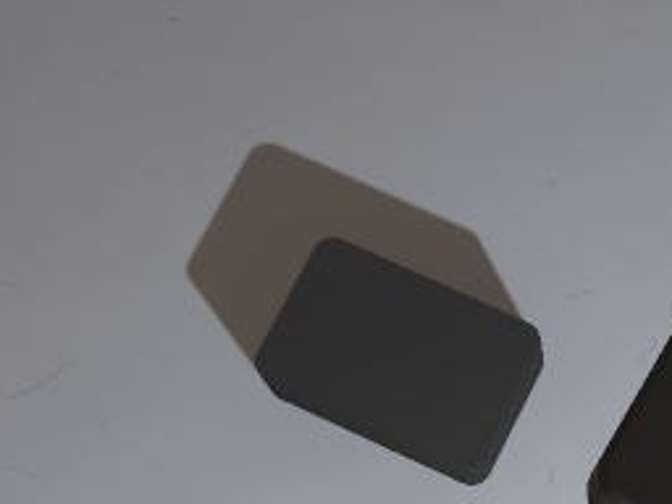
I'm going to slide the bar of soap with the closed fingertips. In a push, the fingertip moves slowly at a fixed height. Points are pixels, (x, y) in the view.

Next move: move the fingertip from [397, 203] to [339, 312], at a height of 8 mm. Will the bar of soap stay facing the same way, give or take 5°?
No.
